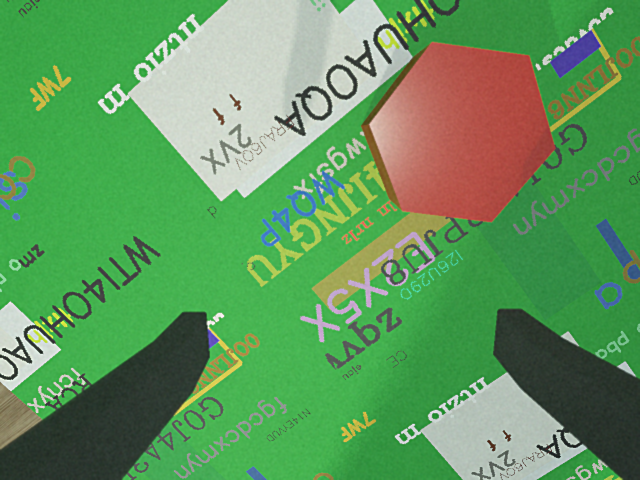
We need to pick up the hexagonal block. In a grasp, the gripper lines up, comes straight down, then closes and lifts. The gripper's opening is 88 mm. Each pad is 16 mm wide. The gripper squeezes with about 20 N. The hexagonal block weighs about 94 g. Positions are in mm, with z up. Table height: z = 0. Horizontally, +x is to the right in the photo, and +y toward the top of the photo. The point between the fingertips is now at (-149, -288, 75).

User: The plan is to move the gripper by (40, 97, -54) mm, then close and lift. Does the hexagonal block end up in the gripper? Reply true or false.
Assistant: false

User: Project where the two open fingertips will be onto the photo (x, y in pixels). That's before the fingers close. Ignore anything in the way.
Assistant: (333, 30) and (568, 29)

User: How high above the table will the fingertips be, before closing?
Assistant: 21 mm

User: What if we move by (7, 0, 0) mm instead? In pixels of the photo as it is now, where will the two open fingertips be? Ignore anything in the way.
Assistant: (232, 335) and (519, 332)

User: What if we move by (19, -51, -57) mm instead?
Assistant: (287, 378) and (476, 376)

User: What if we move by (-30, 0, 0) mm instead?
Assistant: (109, 335) and (396, 332)
